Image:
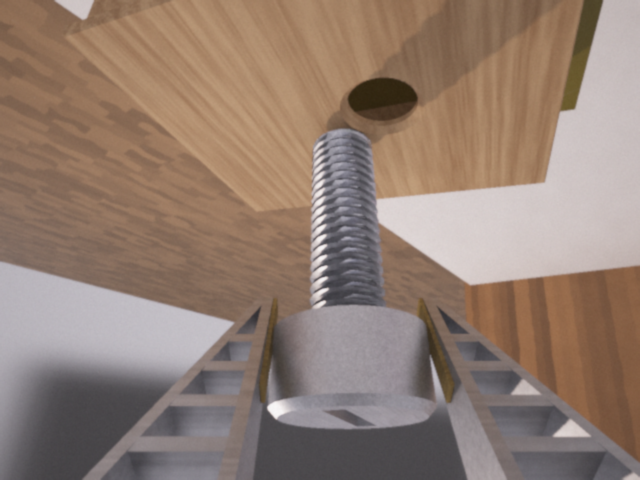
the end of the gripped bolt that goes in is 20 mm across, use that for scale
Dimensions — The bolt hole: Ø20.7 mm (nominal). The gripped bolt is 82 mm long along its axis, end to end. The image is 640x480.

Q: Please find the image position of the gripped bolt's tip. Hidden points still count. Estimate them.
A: (342, 148)
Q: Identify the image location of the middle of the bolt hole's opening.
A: (381, 108)
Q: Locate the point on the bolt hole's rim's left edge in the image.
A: (346, 107)
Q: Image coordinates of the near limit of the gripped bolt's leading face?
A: (341, 128)
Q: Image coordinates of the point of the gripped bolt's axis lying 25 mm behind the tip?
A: (344, 211)
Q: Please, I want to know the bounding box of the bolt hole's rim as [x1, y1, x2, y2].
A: [346, 83, 418, 130]
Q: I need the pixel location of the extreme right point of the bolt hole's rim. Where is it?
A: (417, 109)
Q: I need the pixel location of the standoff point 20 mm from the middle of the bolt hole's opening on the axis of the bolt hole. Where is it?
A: (379, 167)
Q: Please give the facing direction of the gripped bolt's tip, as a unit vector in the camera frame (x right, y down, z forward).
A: [0.00, -0.86, 0.52]
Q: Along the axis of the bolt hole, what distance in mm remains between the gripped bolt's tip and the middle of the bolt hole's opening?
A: 3 mm
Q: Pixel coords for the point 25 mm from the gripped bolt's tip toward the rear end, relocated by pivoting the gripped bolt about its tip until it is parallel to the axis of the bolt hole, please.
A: (336, 217)
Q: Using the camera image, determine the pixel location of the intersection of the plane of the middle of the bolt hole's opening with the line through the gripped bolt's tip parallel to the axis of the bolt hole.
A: (342, 140)
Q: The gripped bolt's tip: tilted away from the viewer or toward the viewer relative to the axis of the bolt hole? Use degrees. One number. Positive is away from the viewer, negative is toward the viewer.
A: 8.7
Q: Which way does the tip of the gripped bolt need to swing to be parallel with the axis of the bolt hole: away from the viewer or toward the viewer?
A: Toward
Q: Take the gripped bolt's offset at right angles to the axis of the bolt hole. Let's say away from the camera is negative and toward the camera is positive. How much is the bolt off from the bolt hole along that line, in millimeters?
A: -16 mm
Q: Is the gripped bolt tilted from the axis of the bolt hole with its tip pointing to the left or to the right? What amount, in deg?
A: 5.3° left
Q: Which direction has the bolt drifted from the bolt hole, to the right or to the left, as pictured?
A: It has drifted to the left.
